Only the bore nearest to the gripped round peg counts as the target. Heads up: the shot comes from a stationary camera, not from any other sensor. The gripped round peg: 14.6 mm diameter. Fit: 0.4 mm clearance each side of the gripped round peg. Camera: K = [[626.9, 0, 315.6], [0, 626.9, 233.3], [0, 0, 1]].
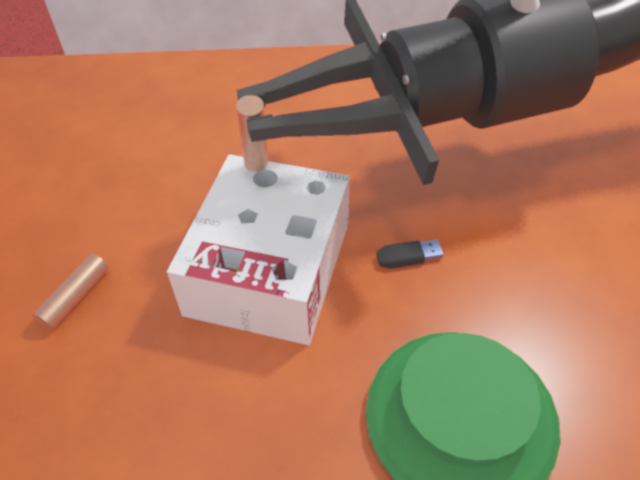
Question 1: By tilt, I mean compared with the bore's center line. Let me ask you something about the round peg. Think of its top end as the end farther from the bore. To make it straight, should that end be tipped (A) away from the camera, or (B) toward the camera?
A

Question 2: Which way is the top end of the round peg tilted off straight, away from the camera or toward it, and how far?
Toward the camera, 9 degrees

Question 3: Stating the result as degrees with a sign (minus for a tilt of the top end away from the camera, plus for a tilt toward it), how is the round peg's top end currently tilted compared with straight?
+9°

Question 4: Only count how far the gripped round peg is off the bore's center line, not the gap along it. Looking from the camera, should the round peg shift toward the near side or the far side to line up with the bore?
Near side

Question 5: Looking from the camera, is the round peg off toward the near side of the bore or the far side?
Far side

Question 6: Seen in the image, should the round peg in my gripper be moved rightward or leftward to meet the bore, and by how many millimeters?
Rightward, 4.5 mm

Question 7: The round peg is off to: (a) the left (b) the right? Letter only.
a

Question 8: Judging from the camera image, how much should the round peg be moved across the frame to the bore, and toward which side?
4.5 mm toward the right
